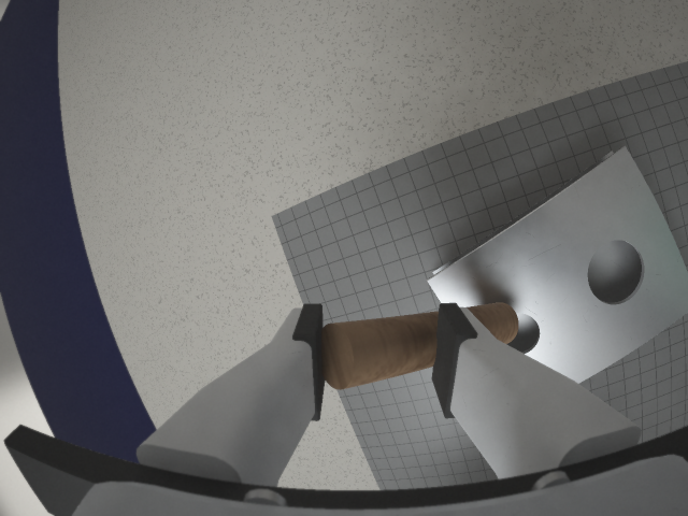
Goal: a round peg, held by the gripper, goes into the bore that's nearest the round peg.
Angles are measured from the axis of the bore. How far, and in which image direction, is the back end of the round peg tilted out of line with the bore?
30° to the left
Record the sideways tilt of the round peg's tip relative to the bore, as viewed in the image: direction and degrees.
Right, 30°
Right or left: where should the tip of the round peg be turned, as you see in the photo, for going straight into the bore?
left
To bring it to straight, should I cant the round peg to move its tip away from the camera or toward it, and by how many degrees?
Tip toward the camera, 16°
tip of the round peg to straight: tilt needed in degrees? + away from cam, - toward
-16°
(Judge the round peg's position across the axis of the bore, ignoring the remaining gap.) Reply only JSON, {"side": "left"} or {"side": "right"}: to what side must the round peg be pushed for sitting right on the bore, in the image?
{"side": "right"}
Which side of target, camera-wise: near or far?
Near.
